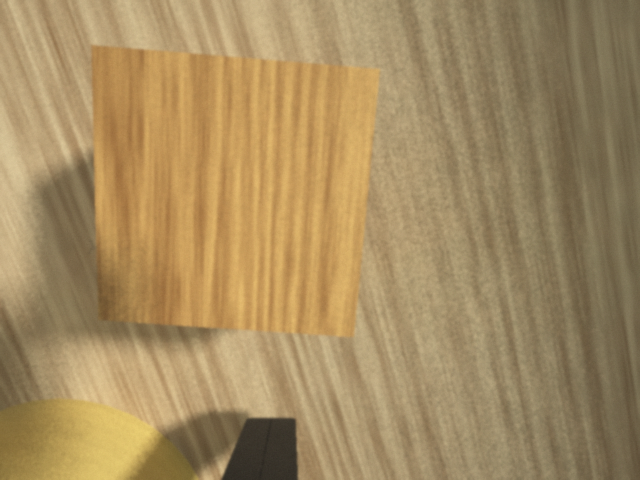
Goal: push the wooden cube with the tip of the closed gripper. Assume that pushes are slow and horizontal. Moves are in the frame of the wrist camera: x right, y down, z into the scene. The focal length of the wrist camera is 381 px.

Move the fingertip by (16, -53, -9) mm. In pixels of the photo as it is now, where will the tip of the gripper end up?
(339, 205)

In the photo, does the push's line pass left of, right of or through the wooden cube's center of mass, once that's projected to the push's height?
Right of it

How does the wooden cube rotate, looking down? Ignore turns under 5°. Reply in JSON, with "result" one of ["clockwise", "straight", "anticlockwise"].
{"result": "anticlockwise"}
